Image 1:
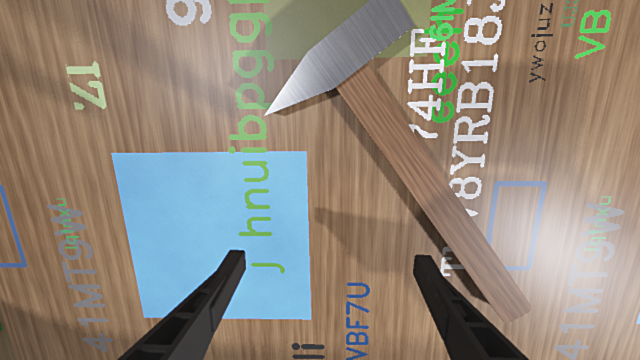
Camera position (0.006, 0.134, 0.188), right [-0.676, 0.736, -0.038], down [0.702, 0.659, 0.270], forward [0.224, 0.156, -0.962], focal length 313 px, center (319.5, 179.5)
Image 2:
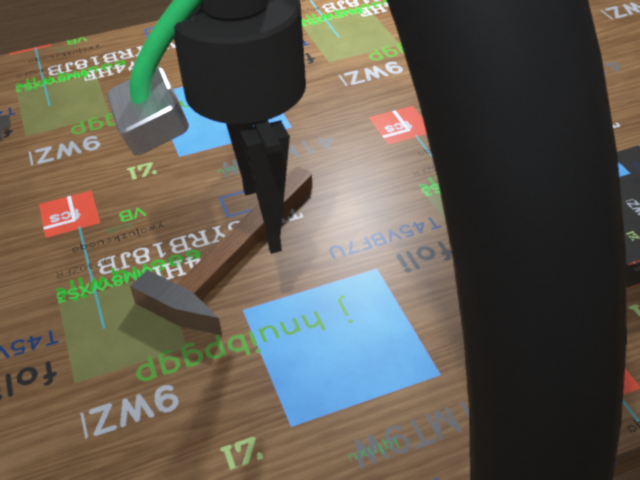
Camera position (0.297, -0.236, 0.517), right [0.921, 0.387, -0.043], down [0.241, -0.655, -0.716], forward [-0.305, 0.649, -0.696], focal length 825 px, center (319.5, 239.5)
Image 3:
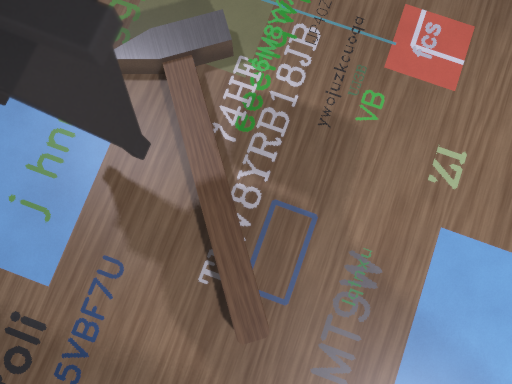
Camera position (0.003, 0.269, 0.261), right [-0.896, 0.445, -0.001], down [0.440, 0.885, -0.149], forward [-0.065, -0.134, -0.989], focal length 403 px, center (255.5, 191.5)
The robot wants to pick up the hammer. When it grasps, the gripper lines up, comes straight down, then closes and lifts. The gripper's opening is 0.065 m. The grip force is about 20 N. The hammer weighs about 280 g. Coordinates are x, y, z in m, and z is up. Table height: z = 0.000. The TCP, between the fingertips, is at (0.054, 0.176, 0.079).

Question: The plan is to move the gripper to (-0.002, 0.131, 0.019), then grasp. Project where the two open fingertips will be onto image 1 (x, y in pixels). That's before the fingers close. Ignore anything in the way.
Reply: (276, 76) and (403, 77)

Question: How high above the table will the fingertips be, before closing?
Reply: 0.019 m

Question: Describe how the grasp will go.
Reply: It's held firmly, and lifts cleanly.

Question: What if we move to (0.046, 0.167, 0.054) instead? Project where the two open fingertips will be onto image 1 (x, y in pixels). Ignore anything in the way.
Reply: (254, 207) and (397, 211)

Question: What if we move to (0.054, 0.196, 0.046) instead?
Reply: (293, 249) and (423, 252)

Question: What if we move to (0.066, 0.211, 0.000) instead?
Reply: (307, 242) and (406, 245)

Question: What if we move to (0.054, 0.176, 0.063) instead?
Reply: (255, 241) and (404, 245)

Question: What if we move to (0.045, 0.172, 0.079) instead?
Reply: (252, 237) and (423, 242)

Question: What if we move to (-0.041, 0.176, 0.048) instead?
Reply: (405, 76) and (563, 77)

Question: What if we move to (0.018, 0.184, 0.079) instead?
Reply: (321, 211) and (500, 215)

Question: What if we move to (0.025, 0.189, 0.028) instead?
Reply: (323, 190) and (446, 193)
